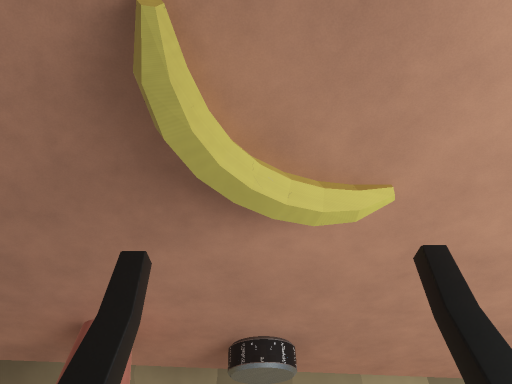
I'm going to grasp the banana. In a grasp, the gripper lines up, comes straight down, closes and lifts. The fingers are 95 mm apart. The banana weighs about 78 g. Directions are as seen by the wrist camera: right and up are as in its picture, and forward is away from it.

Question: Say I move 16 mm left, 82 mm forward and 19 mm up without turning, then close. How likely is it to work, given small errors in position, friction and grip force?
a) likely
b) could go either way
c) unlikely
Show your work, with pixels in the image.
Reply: Open fingertips: (163, 198) and (325, 195)
Their height above the table: 14 mm
Way in: a finger hits the banana at (326, 211).
Answer: c
